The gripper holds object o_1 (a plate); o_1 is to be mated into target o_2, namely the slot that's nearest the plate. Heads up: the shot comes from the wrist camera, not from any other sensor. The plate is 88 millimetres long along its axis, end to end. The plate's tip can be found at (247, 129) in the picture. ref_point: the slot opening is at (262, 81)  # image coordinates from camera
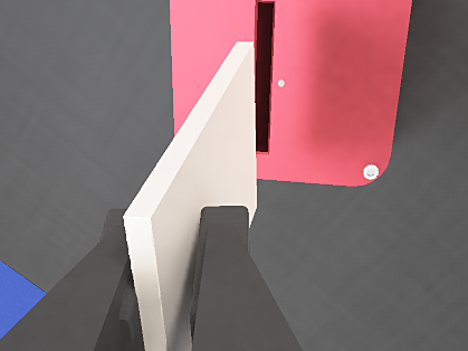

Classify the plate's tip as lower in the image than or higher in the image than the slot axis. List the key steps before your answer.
Tip at (247, 129), slot at (262, 81)
Gap along the axis ≈ 42.1 mm
Pushed straight in, it lands at (272, 91)
Its miss has a component of 8.6 px toward the bottom of the picture
Scale that way ≈ 3.33 px/mm
Offset = 8.6 / 3.33 = 2.6 mm
Answer: lower
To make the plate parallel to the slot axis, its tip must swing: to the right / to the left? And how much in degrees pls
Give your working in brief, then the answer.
Tip at (247, 129)
50 mm back along its center line: (205, 223)
If it were straight, that would be at (202, 200)
The difference has a component of 2.2 px to the right
At about 4.78 px/mm, that's 2.2 / 4.78 = 0.5 mm
Its tail end leans asin(0.5 / 50) = 1° that way, so its tip points to the left
Answer: 1° right
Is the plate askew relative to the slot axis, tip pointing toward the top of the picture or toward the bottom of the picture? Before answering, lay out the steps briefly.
Tip at (247, 129)
50 mm back along its center line: (205, 223)
If it were straight, that would be at (202, 200)
The difference has a component of 22.9 px toward the bottom of the picture
At about 4.59 px/mm, that's 22.9 / 4.59 = 5.0 mm
Its tail end leans asin(5.0 / 50) = 6° that way, so its tip points toward the top of the picture
Answer: up
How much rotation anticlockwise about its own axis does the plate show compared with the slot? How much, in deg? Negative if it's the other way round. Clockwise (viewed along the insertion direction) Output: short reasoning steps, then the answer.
Across its tip, its midline runs from (240, 129) to (255, 129)
Matched to the slot, that would run from (240, 129) to (255, 130)
So it's rolled about 2° anticlockwise
Answer: 2
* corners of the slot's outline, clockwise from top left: (257, 2), (273, 3), (267, 152), (253, 151)
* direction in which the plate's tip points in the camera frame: [0.20, -0.61, 0.76]
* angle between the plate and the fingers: 10°
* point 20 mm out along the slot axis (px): (251, 97)
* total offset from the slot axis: 4.1 mm
